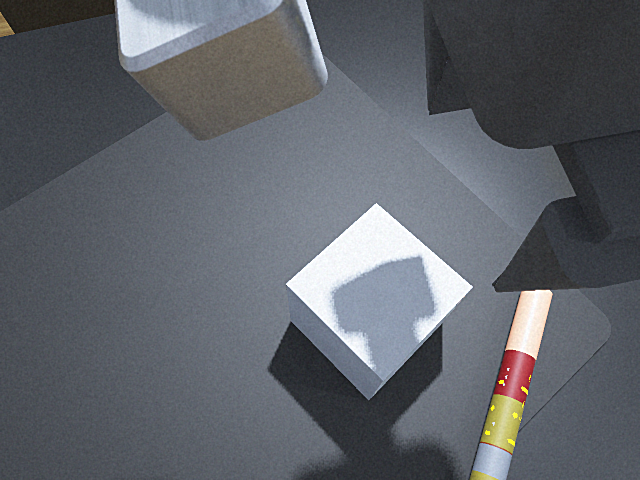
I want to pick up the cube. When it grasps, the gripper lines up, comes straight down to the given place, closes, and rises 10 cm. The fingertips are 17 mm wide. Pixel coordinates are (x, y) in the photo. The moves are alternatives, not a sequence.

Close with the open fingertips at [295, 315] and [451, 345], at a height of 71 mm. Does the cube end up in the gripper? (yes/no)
no

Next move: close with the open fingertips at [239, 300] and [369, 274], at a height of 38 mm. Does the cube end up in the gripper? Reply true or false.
false

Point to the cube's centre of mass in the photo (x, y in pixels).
[372, 305]
